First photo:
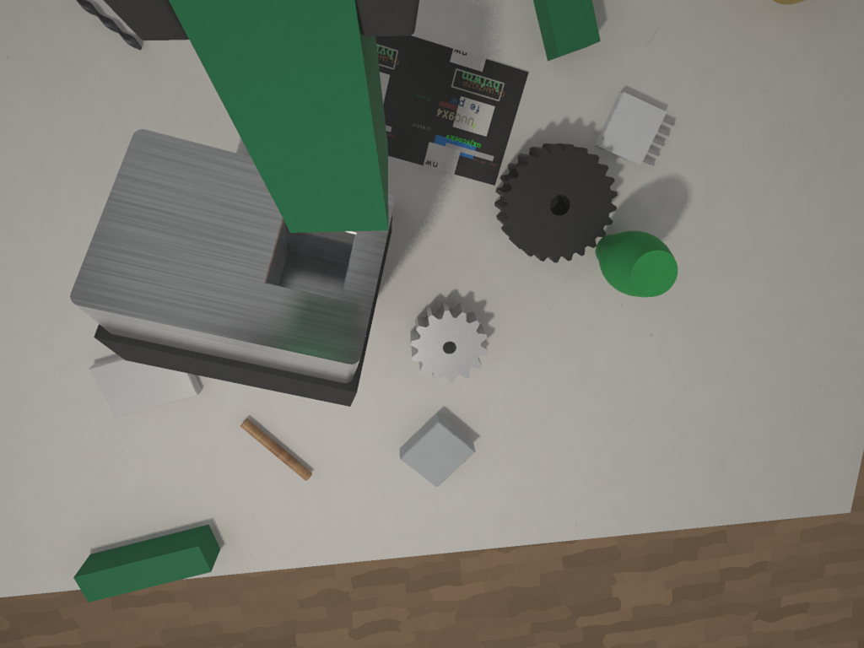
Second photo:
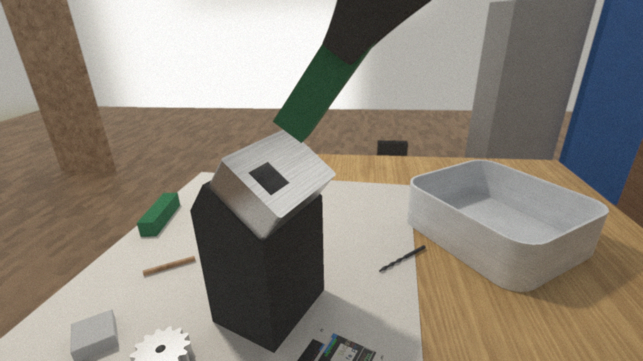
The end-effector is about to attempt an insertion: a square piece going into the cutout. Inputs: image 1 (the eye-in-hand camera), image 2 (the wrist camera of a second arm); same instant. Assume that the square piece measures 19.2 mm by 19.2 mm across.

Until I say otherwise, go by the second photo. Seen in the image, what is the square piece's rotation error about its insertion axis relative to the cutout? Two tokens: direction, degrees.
anticlockwise 12

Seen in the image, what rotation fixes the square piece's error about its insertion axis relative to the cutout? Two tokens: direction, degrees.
clockwise 12

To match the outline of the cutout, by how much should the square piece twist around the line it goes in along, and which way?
Clockwise, 12°.

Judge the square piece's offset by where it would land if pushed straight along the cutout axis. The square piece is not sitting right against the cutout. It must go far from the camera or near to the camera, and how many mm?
Far from the camera, by 5.0 mm.

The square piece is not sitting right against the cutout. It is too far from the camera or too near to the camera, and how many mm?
Too near to the camera, by 5.0 mm.

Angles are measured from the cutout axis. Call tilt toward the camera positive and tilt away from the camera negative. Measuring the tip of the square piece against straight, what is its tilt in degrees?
+11°

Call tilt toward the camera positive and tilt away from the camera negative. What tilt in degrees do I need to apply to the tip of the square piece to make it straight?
-11°

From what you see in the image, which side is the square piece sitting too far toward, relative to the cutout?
The left

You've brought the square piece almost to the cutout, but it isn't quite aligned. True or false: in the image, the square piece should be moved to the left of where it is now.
False

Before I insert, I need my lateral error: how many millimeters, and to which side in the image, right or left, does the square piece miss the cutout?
4.6 mm, left
